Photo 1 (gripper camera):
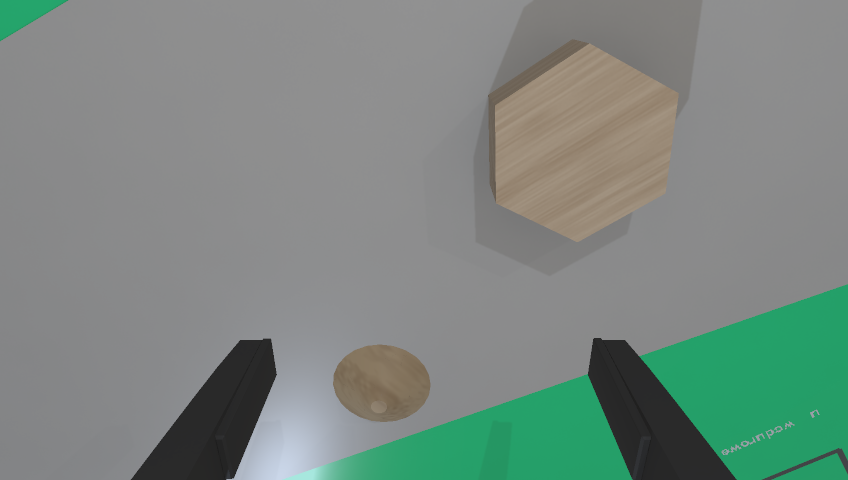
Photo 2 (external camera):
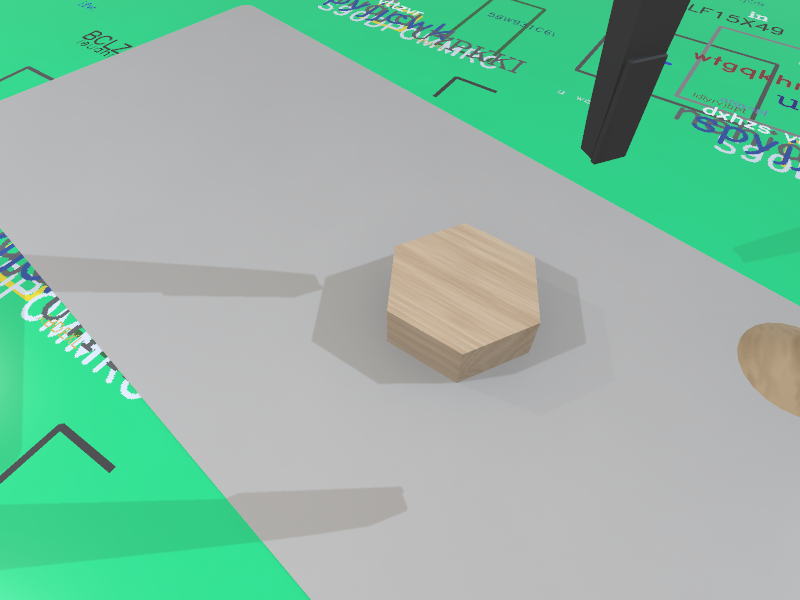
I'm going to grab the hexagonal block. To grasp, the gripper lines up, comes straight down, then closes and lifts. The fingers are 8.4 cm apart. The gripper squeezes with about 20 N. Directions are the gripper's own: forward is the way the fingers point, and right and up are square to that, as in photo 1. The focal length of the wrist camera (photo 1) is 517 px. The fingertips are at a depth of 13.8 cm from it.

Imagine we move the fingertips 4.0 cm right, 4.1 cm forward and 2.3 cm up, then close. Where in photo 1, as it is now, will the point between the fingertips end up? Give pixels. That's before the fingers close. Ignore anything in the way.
(556, 219)

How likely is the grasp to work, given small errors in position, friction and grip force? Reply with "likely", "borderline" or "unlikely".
unlikely

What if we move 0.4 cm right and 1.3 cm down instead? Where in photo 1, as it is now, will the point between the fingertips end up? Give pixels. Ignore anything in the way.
(446, 395)

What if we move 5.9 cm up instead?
(430, 136)
